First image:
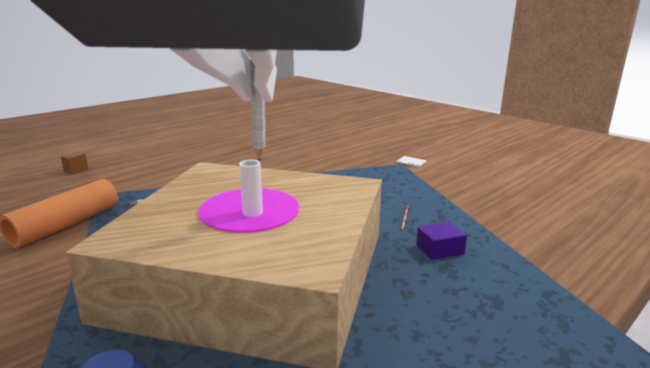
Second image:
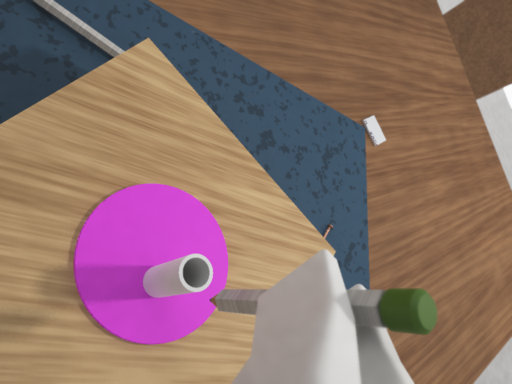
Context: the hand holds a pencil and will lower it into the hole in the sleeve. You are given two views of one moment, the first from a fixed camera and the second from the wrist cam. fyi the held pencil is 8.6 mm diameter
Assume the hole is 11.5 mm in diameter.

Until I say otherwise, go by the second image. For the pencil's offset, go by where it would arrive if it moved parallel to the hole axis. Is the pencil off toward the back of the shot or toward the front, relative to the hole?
Toward the back
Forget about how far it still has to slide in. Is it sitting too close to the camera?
No
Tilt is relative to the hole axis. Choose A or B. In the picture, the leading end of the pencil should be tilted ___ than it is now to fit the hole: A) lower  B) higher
A
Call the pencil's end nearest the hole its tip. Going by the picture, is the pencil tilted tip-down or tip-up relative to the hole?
tip-up
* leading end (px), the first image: (259, 161)
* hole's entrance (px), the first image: (249, 163)
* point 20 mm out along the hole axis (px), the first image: (248, 135)
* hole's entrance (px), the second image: (196, 272)
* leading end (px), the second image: (210, 300)
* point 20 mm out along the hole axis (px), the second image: (223, 266)
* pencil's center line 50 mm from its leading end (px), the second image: (302, 305)
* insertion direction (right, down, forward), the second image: [-0.58, 0.27, 0.77]
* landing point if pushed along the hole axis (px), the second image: (205, 300)
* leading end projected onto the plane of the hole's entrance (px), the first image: (259, 167)
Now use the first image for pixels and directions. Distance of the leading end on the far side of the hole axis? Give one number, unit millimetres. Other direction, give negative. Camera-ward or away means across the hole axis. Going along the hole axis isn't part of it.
-8.9
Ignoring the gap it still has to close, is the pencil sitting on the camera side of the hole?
Yes
